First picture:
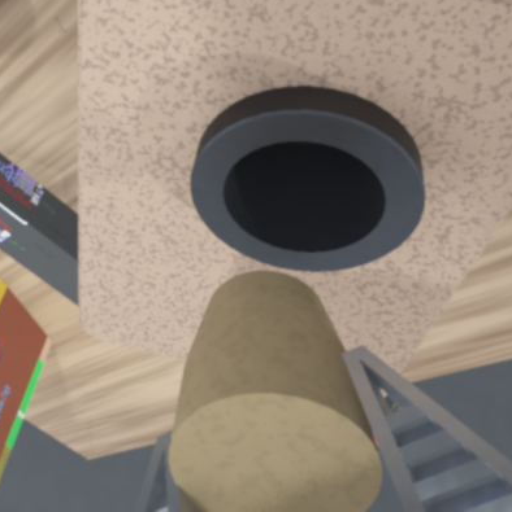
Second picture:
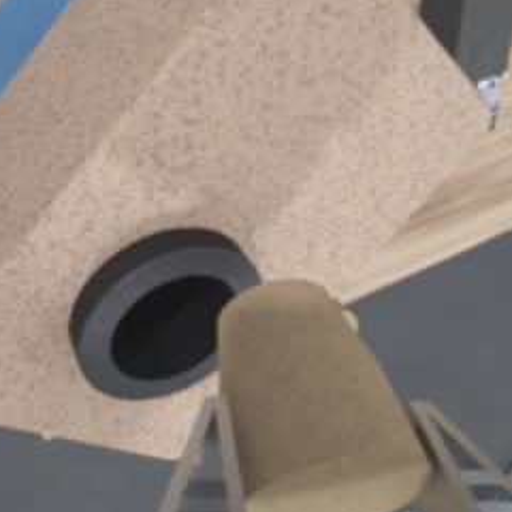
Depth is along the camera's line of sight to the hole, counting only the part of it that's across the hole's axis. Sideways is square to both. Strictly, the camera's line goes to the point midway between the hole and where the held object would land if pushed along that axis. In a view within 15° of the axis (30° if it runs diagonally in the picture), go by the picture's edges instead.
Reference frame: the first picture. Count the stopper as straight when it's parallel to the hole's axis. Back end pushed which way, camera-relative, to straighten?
Away from the camera.
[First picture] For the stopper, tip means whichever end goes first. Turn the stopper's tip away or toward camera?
toward
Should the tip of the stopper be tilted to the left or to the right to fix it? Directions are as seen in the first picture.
The tip should be tilted to the right.
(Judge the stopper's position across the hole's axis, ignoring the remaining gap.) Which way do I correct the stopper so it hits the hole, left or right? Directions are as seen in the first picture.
right
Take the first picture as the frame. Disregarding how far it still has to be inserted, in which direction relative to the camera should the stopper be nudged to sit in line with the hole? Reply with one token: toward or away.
toward
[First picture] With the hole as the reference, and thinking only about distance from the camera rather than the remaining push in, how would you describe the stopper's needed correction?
Closer to the camera
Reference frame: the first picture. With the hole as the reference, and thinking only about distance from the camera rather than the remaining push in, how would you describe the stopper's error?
Further from the camera than the target
